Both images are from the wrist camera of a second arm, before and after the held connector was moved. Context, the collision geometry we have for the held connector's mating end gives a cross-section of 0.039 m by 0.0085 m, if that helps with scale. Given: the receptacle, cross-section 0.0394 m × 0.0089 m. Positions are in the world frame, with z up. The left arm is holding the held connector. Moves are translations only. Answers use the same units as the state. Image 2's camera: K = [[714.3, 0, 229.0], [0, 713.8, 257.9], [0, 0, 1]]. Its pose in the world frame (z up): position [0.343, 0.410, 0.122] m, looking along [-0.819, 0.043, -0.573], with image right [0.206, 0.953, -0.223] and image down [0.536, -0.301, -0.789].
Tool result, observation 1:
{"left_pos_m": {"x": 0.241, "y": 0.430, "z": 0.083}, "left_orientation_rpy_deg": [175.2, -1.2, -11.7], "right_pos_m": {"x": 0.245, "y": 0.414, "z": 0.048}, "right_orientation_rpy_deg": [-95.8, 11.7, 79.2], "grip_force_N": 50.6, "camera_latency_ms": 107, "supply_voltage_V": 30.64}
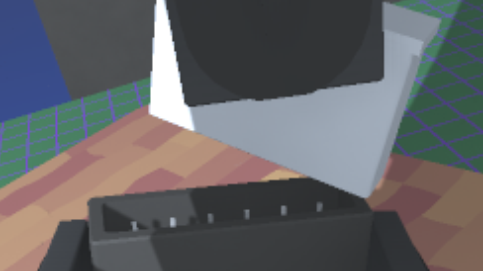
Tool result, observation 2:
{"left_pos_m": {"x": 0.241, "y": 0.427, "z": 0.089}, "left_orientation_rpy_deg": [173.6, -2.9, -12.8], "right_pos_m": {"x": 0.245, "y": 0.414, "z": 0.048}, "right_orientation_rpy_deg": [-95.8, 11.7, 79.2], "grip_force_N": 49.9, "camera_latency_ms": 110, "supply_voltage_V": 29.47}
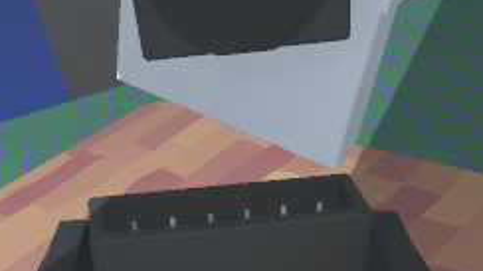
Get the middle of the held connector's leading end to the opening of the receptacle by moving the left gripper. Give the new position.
{"x": 0.248, "y": 0.422, "z": 0.077}
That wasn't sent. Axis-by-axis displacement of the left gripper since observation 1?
{"x": 0.000, "y": -0.003, "z": 0.006}
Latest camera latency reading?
110 ms
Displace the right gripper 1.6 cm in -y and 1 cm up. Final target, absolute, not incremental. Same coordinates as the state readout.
{"x": 0.245, "y": 0.398, "z": 0.058}
